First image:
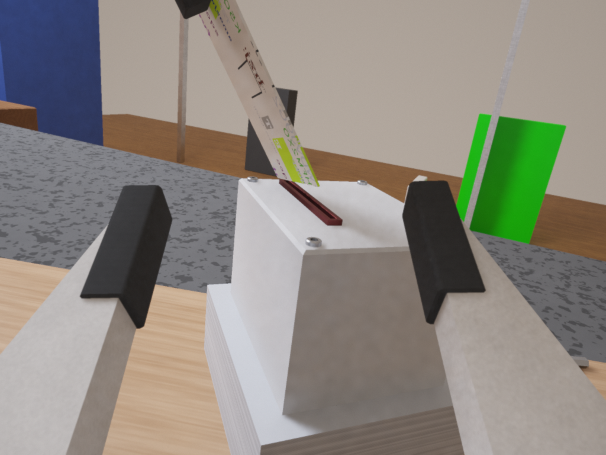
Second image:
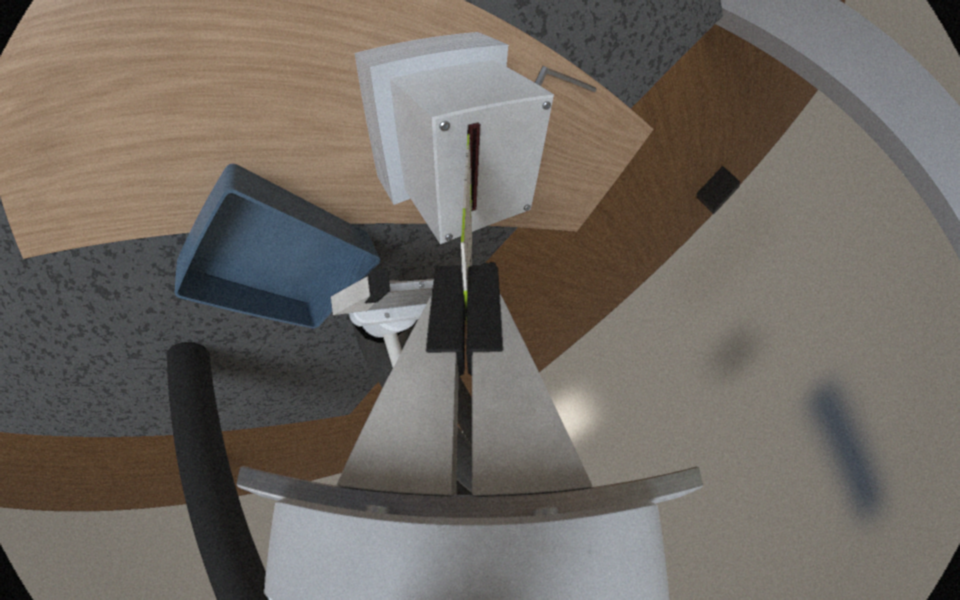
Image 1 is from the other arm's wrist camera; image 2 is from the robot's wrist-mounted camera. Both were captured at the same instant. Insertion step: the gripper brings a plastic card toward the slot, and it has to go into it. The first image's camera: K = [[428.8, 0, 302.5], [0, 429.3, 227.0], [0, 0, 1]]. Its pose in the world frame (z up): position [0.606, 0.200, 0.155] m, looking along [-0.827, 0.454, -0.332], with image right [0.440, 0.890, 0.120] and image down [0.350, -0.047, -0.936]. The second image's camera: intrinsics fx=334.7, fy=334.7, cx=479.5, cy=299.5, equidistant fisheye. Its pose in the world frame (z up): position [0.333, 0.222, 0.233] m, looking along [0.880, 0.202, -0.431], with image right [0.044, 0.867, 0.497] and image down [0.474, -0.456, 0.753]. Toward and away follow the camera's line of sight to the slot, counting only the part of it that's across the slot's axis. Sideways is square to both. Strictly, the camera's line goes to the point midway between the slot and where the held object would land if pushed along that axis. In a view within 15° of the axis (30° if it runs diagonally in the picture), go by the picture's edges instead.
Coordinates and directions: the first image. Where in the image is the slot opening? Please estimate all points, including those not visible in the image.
[306, 196]
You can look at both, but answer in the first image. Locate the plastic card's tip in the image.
[296, 181]
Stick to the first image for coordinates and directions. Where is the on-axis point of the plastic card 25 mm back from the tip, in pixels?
[269, 125]
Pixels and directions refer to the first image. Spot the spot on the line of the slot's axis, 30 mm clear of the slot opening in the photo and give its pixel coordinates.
[315, 125]
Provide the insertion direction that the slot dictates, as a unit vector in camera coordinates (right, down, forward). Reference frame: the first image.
[-0.12, 0.94, 0.33]
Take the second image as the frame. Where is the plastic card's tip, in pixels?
[469, 182]
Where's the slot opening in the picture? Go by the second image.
[473, 172]
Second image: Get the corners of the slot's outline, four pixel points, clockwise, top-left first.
[472, 129], [477, 128], [473, 208], [470, 209]
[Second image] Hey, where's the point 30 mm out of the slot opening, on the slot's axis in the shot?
[503, 205]
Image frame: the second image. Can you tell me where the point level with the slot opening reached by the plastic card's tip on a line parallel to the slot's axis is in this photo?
[464, 175]
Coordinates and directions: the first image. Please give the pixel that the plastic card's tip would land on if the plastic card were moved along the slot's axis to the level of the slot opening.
[294, 196]
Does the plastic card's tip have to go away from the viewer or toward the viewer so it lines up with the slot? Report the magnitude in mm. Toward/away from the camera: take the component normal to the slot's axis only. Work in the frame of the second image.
2.9 mm away
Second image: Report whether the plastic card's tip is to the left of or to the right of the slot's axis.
Left
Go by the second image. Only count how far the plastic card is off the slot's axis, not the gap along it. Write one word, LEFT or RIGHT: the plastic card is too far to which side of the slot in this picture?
LEFT
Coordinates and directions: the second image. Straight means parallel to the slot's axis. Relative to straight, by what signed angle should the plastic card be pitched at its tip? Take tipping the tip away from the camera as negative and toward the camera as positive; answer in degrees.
+26.4°
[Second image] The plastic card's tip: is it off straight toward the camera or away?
Away, by 26.4°.
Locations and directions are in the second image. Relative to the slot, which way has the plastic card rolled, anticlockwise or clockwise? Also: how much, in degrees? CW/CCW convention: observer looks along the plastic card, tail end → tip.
0.0 degrees
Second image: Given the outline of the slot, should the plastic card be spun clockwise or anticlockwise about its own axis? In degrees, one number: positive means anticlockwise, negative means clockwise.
0.0
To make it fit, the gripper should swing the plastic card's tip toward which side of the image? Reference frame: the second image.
Left
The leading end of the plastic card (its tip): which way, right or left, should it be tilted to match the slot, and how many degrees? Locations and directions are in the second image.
Left, 17.8°
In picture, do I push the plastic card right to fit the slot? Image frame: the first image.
Yes
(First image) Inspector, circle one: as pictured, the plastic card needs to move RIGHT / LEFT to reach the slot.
Right
